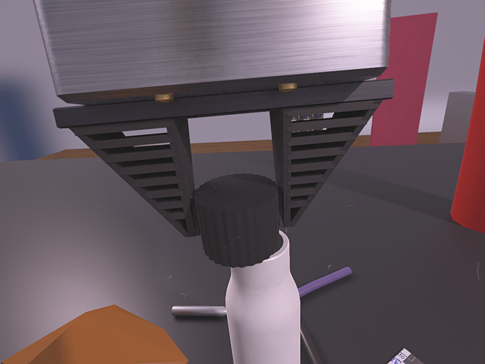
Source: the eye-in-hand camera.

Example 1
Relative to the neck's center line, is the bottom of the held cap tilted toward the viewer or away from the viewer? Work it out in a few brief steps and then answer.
If it were straight, the held cap would be seen about 56° from end-on
It's seen about 53° from end-on
Its top leans 56 - 53 = 3° toward the viewer, so its bottom points away from the viewer
Answer: Away
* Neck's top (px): (258, 241)
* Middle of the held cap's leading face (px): (241, 240)
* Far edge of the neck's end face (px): (256, 225)
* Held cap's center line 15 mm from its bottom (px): (237, 206)
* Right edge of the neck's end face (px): (287, 238)
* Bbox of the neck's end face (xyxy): [229, 225, 287, 260]
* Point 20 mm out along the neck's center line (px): (254, 194)
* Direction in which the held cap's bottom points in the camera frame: [0.08, 0.91, 0.41]
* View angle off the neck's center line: 55°
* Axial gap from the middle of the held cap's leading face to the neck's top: 0.8 mm
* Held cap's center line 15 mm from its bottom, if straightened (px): (237, 205)
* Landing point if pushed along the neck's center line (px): (241, 242)
